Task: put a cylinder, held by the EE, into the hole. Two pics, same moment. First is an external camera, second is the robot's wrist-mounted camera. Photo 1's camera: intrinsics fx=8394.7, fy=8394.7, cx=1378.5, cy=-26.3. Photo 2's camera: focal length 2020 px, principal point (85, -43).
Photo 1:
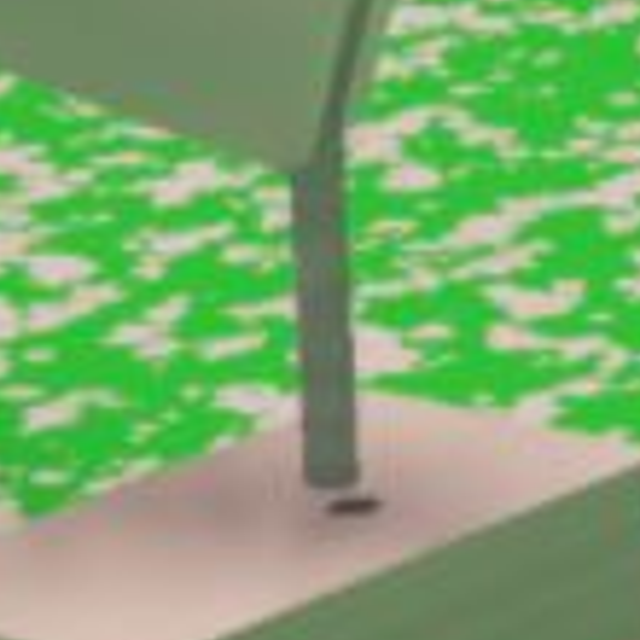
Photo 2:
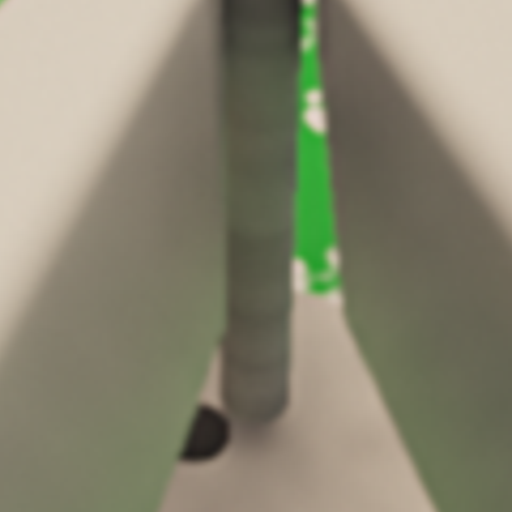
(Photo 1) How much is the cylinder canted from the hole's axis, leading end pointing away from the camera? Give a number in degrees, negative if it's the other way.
4.6
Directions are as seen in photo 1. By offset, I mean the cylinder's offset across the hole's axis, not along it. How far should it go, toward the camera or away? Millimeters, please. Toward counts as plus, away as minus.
-3.7 mm
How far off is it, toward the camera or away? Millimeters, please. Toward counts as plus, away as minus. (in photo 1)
+3.7 mm
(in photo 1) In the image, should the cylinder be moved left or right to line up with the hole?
Right
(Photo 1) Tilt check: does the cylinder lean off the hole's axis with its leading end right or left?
left
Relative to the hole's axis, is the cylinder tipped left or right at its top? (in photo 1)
right
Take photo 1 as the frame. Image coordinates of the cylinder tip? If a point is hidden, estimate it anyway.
(331, 483)
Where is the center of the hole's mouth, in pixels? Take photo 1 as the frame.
(353, 506)
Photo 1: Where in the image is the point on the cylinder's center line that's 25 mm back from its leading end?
(317, 184)
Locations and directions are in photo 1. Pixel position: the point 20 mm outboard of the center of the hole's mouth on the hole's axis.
(331, 264)
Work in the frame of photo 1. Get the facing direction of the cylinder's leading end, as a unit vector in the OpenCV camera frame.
[0.00, 0.94, 0.33]
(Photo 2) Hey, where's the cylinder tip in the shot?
(255, 399)
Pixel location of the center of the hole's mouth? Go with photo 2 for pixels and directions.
(195, 432)
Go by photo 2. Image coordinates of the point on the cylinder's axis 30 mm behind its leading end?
(261, 46)
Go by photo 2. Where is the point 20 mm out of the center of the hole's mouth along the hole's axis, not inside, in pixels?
(174, 238)
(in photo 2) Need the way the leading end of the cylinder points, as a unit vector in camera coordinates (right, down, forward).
[0.04, 0.77, 0.63]
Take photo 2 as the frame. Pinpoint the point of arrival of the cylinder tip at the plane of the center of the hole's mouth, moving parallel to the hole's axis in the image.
(257, 428)
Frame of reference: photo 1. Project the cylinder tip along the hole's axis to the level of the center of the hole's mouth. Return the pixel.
(335, 523)
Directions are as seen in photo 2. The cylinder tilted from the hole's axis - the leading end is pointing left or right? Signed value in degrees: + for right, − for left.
-3.3
